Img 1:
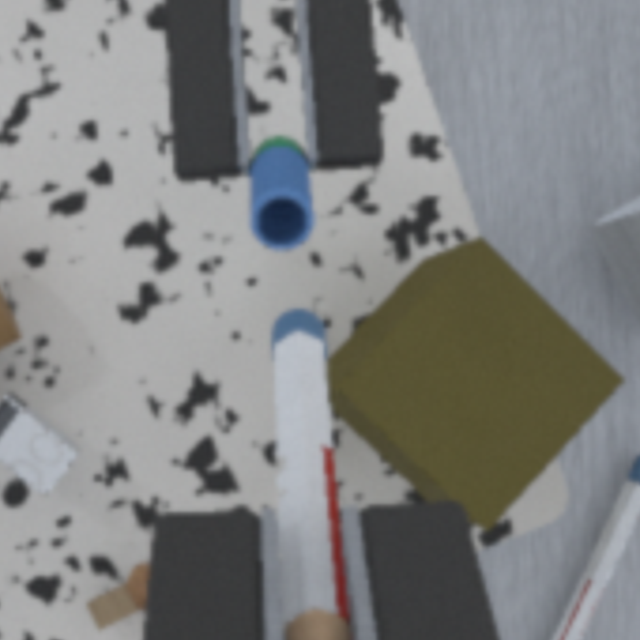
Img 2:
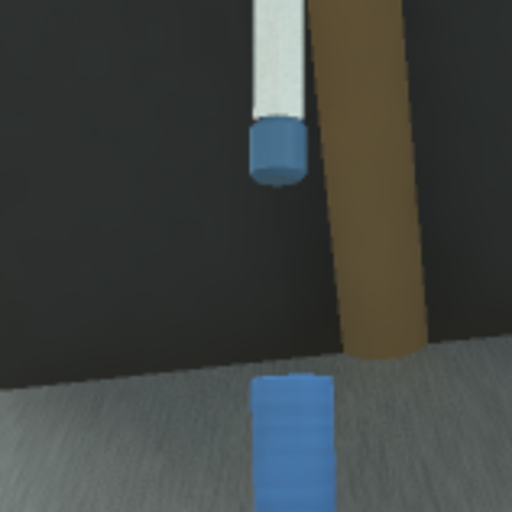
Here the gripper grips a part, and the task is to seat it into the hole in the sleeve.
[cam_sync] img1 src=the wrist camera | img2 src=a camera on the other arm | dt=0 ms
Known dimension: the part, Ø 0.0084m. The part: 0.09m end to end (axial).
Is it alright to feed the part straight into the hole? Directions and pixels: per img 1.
No. Shift the part 1.6 mm left and 7.4 mm toward the camera. Then guide it straight in.

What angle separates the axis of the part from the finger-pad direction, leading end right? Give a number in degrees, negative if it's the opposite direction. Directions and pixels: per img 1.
1
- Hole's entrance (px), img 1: [282, 221]
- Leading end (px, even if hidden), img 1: [298, 330]
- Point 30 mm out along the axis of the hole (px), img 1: [285, 288]
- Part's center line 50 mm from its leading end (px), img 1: [308, 499]
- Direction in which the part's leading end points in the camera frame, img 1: [-0.12, -0.40, 0.91]
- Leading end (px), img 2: [278, 180]
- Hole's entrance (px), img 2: [292, 377]
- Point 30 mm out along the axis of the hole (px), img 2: [288, 165]
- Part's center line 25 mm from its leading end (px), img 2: [278, 22]
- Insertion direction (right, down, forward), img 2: [0.03, 1.00, -0.08]
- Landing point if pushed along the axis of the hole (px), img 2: [280, 381]
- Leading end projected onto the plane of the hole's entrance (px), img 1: [293, 260]

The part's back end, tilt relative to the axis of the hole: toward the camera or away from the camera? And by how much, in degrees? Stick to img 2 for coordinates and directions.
0°
